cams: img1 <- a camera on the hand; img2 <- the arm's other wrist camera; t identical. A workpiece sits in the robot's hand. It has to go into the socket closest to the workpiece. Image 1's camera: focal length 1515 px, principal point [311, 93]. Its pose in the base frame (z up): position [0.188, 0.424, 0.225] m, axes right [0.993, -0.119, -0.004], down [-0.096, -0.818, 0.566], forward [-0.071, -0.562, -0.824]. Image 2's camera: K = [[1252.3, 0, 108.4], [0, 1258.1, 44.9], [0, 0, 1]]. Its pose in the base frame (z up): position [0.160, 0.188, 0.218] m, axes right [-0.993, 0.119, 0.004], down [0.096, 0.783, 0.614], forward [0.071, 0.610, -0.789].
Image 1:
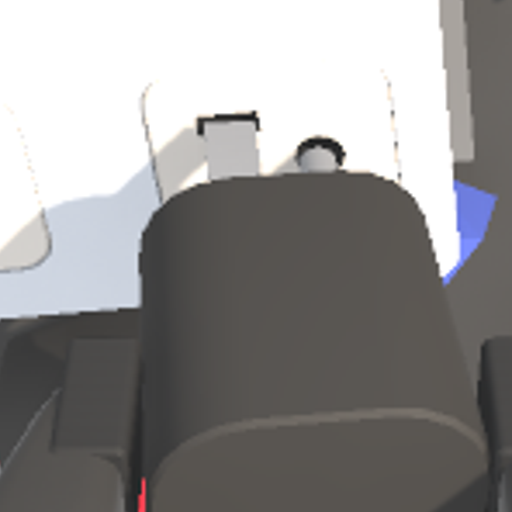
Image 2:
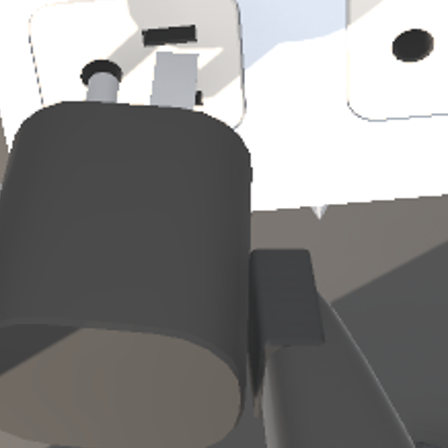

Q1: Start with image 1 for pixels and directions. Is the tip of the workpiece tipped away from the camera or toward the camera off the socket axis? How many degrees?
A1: away, 1°
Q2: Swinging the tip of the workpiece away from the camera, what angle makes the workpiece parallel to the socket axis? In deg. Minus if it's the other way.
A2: -1
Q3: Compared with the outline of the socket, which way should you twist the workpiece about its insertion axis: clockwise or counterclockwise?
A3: Twist it counterclockwise.
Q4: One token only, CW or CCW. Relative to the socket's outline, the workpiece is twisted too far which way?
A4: CW
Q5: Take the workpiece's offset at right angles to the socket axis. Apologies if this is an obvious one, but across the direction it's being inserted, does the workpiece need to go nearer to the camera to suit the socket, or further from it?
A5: further
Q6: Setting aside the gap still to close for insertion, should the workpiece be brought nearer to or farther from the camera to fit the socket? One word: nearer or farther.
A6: farther
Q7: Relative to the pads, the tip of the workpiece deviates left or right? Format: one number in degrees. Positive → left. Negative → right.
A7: 6
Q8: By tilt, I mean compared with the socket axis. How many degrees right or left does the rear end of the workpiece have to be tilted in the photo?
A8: 7° left.
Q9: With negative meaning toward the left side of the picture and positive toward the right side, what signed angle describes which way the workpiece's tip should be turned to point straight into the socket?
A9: +7°
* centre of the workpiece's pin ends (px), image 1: [271, 163]
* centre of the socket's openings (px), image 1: [274, 160]
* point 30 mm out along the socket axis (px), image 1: [268, 321]
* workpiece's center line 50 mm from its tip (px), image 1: [315, 460]
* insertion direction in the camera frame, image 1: [0.00, -0.57, 0.82]
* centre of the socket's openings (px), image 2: [139, 72]
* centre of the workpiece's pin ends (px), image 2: [142, 85]
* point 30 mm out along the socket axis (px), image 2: [144, 214]
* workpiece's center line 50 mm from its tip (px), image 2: [105, 352]
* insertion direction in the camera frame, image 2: [0.00, -0.61, 0.79]
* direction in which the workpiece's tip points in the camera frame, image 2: [0.11, -0.62, 0.78]
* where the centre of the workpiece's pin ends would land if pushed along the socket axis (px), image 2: [142, 77]
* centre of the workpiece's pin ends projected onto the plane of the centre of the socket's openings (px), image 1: [271, 154]
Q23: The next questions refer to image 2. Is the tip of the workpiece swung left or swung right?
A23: It's swung right.
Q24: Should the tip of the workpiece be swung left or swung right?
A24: It should be swung left.
